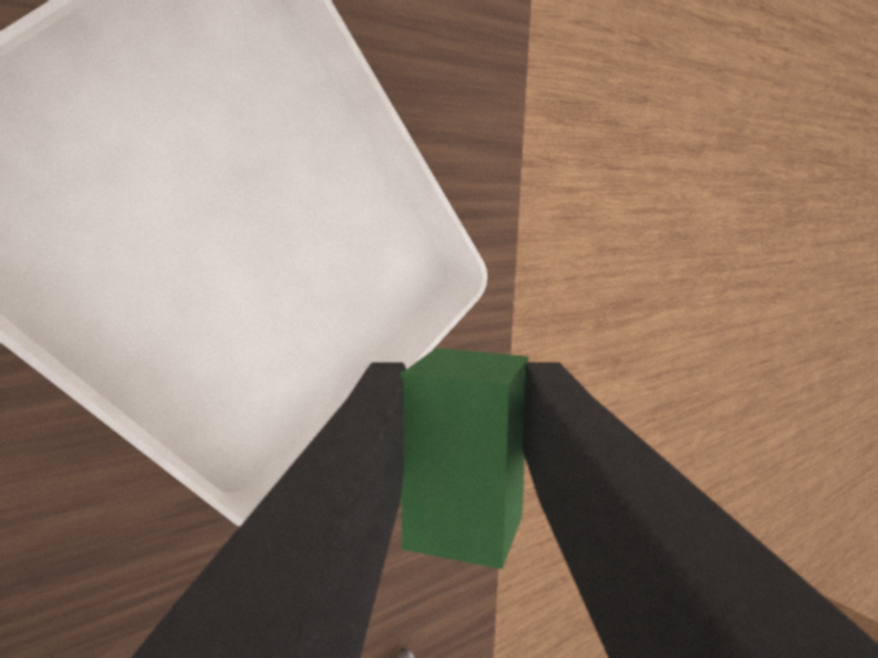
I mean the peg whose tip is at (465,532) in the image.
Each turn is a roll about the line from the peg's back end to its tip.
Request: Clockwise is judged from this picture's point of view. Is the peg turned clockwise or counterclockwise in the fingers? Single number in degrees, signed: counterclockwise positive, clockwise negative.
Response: -18
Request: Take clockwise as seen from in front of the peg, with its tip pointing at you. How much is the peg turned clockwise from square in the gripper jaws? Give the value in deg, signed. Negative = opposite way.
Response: -18
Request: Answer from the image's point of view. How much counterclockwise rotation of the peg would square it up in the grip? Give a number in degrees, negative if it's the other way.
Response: 18
